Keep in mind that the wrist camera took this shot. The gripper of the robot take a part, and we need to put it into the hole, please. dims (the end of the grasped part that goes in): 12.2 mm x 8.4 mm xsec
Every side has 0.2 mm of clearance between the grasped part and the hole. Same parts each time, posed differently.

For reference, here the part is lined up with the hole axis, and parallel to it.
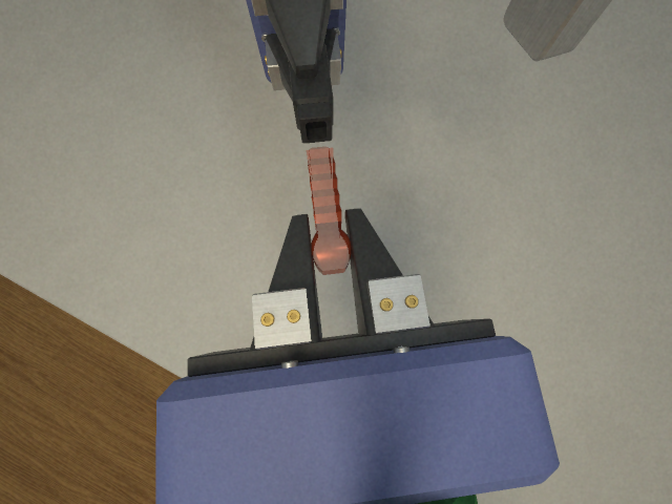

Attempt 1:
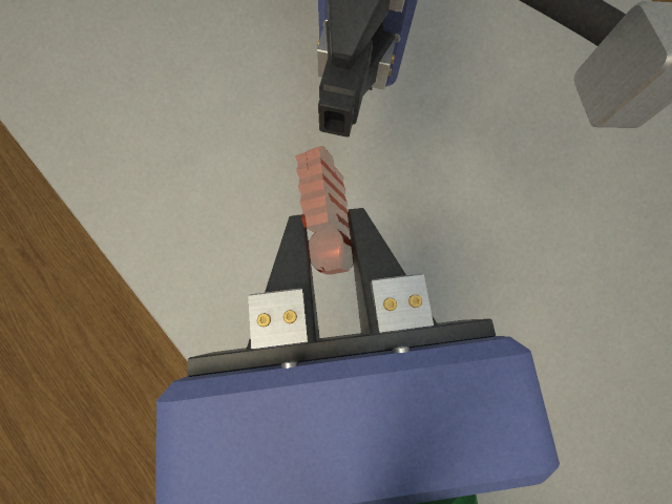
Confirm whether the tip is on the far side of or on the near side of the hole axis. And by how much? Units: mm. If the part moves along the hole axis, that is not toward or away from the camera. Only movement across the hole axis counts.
4 mm to the far side
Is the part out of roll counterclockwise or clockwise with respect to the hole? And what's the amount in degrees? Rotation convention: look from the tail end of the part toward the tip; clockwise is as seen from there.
22° counterclockwise
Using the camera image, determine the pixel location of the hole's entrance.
(334, 122)

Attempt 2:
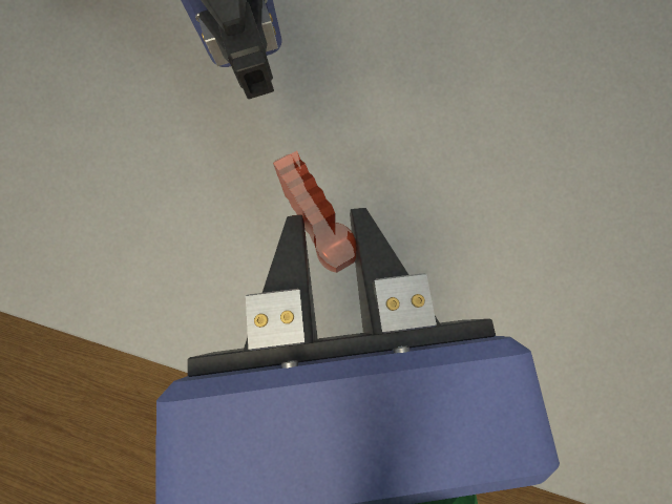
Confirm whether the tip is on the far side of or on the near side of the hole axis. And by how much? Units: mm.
2 mm to the near side
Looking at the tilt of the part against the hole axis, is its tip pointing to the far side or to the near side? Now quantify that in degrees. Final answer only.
2° to the far side
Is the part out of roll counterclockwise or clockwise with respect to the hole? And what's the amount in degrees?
3° clockwise
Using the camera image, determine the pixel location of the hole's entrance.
(256, 82)

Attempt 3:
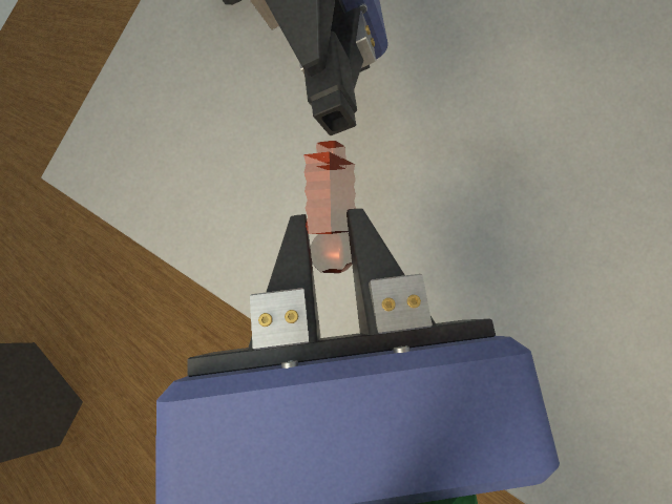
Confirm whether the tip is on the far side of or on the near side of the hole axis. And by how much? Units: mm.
10 mm to the near side
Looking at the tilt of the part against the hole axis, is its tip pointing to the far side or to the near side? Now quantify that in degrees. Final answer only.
19° to the near side
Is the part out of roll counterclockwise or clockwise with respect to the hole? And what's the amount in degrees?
0°
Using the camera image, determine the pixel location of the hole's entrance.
(335, 121)

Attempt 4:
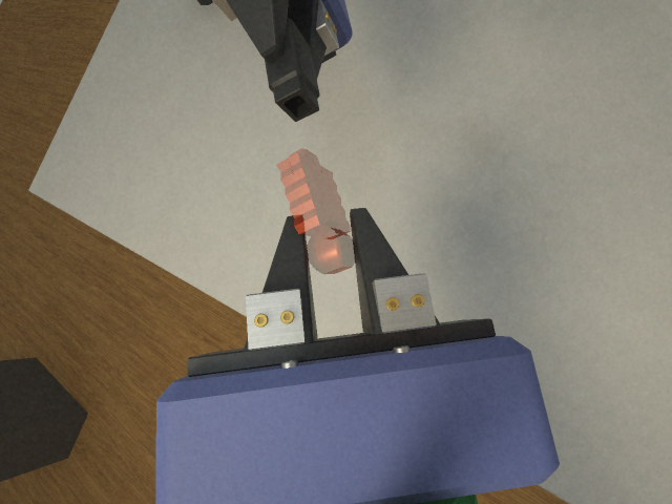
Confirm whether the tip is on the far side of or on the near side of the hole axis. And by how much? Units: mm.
4 mm to the near side
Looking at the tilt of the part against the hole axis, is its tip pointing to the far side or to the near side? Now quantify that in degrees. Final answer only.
1° to the near side
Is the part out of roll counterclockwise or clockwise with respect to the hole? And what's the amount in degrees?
4° counterclockwise
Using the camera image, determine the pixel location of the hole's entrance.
(298, 106)
